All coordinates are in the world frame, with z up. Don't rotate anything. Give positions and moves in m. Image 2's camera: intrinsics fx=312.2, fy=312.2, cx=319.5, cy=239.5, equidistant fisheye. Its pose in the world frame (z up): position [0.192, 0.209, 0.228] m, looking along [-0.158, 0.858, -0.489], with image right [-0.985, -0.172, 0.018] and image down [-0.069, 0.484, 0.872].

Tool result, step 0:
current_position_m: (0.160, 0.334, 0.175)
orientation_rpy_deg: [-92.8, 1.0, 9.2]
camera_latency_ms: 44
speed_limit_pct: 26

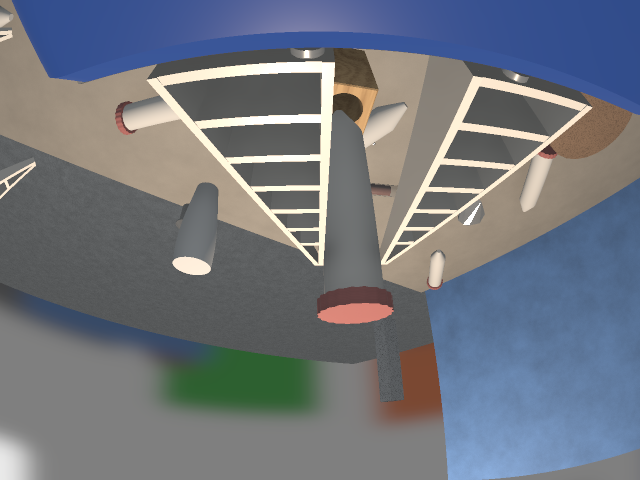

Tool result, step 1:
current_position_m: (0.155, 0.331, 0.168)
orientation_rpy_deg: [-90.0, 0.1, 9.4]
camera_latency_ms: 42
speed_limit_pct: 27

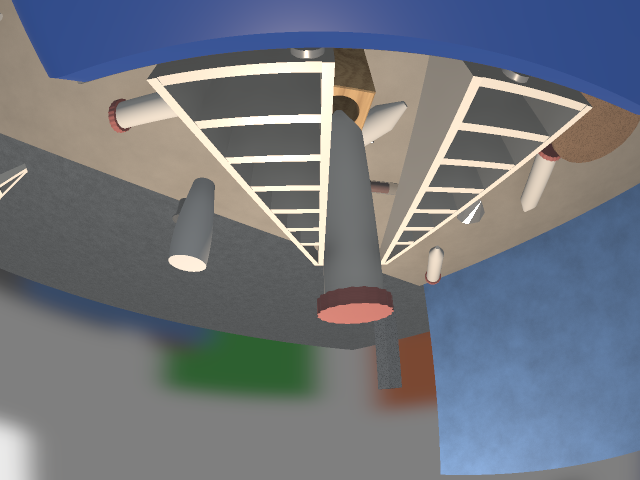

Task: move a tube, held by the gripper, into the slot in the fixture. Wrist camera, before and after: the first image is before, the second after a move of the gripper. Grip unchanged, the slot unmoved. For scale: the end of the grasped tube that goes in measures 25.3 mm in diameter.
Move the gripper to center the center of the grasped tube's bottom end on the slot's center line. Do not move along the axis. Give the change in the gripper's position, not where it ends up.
(0.000, 0.000, 0.000)

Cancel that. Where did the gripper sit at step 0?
(0.160, 0.334, 0.175)
